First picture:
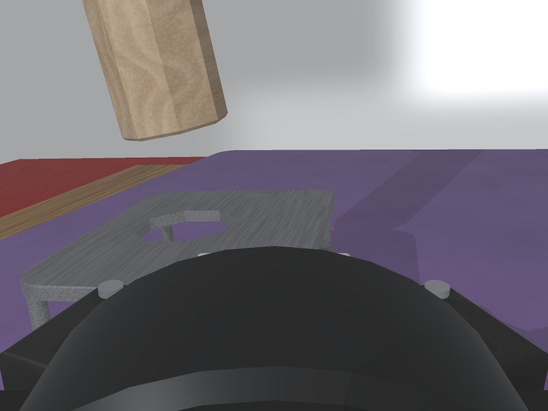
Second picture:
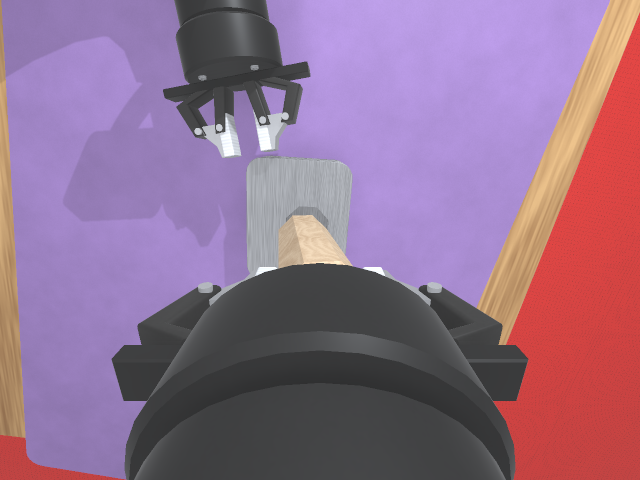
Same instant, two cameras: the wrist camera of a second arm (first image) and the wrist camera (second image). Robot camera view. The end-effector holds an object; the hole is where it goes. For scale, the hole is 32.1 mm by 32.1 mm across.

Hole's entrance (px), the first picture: x=184, y=224

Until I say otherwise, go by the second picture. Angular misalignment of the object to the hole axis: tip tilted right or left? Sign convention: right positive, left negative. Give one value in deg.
-7.2
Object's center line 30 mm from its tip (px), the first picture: x=151, y=29
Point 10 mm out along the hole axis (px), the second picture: x=306, y=230
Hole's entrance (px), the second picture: x=306, y=227
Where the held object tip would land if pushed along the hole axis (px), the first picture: x=188, y=225
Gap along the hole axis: 32.0 mm

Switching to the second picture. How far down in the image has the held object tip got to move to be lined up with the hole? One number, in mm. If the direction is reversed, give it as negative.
1.0
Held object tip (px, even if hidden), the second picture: x=302, y=238

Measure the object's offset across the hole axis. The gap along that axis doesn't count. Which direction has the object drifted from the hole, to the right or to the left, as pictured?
It has drifted to the left.

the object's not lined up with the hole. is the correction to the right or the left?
to the right

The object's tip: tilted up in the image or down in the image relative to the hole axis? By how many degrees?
Down, 2.5°

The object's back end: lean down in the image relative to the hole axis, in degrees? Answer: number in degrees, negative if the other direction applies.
-2.5
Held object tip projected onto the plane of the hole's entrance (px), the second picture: x=304, y=226
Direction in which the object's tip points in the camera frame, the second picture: [-0.13, -0.25, 0.96]
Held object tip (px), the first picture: x=176, y=128
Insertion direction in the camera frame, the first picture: [0.07, 0.96, 0.27]
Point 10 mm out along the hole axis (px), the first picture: x=181, y=195
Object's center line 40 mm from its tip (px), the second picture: x=308, y=256

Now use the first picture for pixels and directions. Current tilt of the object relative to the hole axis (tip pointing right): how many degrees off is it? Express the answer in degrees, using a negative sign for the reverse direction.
7.7
